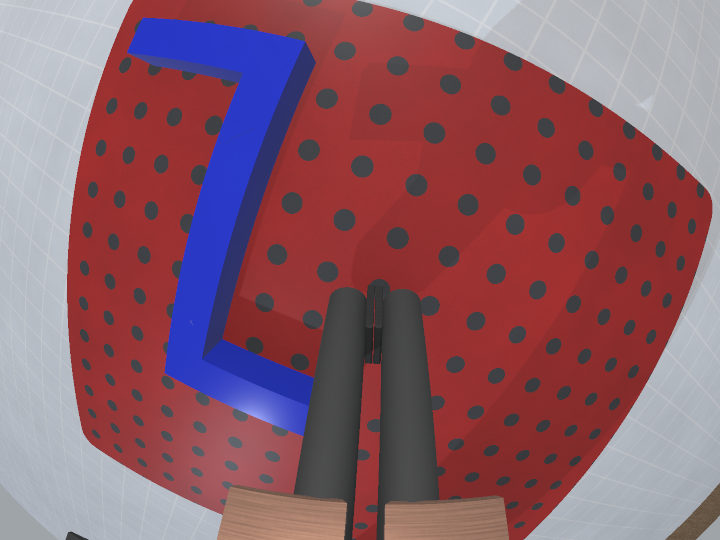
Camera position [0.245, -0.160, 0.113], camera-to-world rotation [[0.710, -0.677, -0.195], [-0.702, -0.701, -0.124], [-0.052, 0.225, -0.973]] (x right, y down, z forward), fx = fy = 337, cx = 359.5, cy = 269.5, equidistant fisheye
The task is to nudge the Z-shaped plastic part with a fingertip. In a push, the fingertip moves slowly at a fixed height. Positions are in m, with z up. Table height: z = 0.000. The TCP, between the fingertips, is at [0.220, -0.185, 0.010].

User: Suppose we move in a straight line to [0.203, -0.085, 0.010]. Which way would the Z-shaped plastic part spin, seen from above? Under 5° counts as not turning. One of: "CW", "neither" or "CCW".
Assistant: CCW

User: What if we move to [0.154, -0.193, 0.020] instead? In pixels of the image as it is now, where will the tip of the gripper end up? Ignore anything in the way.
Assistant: [262, 439]
